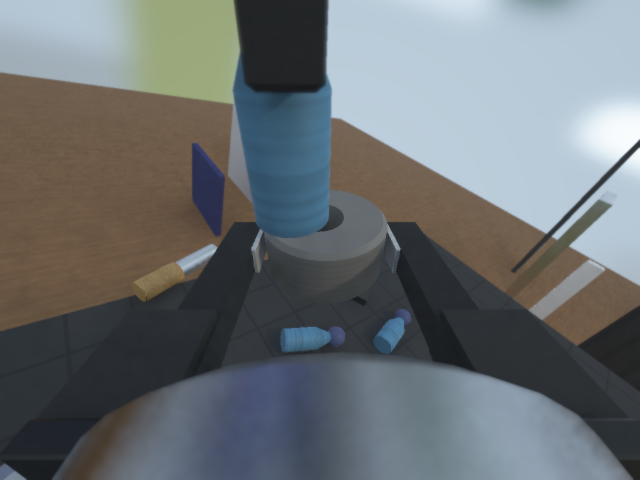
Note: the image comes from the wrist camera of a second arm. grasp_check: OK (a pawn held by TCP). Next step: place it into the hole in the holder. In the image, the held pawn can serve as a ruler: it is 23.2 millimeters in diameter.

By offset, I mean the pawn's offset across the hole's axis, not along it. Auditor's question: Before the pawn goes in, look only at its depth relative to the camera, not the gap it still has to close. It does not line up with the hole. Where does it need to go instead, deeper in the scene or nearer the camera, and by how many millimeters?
Deeper in the scene, 30.5 mm
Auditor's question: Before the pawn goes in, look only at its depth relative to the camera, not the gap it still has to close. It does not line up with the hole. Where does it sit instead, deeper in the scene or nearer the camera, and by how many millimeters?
Nearer the camera, 30.5 mm
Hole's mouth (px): (318, 216)
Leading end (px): (292, 217)
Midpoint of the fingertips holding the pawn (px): (285, 75)
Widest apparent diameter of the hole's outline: 52 px
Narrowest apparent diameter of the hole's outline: 28 px
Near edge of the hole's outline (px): (319, 231)
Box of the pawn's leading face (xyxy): [257, 200, 326, 237]
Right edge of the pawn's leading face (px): (327, 216)
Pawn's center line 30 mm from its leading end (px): (285, 116)
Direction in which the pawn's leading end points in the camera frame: [0.00, 0.79, 0.61]
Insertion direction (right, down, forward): [0.00, 0.79, 0.61]
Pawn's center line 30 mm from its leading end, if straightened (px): (285, 116)
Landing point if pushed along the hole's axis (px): (296, 262)
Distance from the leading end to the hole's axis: 32.0 mm
